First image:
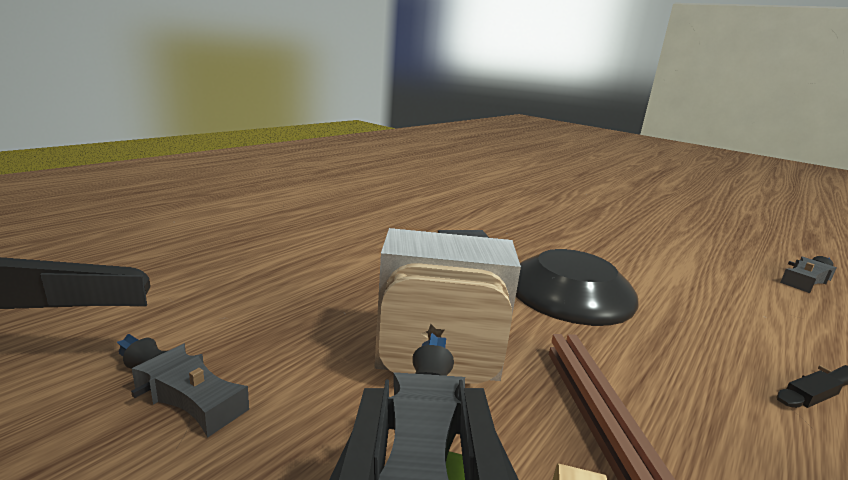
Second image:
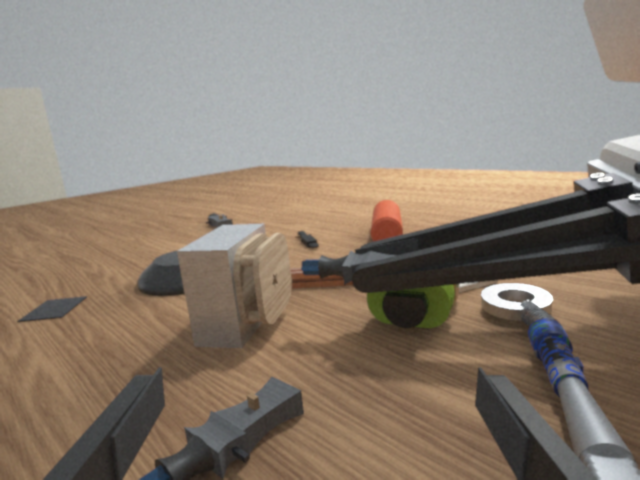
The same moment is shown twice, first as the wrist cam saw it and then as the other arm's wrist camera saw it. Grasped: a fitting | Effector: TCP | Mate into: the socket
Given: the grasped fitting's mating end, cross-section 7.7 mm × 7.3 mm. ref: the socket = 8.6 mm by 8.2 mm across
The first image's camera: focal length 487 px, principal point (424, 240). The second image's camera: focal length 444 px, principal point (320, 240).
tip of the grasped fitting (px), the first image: (435, 342)
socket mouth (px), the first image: (433, 334)
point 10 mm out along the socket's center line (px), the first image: (432, 352)
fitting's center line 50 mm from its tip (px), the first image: (416, 477)
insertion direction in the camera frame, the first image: [0.05, -0.37, 0.93]
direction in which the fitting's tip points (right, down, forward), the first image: [0.10, -0.37, 0.93]
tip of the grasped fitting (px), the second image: (302, 266)
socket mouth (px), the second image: (275, 280)
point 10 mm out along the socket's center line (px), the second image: (294, 280)
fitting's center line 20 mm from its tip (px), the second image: (343, 267)
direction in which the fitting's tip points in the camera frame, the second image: [-0.96, 0.01, 0.29]
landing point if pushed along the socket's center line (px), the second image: (273, 267)
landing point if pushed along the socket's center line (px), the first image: (436, 317)

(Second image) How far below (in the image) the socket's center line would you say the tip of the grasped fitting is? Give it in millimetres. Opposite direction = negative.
-6.6

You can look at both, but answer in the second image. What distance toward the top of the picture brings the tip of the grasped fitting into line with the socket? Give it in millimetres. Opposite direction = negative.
-6.6

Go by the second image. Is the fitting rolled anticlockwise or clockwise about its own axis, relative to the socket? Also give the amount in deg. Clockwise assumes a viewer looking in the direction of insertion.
anticlockwise, 5°

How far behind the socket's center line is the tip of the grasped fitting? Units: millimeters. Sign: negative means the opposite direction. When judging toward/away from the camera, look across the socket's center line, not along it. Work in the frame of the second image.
-1.9

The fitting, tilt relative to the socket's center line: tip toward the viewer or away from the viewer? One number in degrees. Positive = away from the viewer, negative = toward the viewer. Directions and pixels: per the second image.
3

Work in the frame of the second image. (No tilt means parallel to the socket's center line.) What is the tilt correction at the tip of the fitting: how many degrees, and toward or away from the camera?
3° toward the camera

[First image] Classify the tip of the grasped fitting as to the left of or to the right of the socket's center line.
right

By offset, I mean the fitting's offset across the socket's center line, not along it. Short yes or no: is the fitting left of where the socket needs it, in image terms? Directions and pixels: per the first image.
No

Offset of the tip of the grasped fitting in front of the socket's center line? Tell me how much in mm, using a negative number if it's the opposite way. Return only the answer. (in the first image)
6.9

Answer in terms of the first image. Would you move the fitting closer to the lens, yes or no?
No
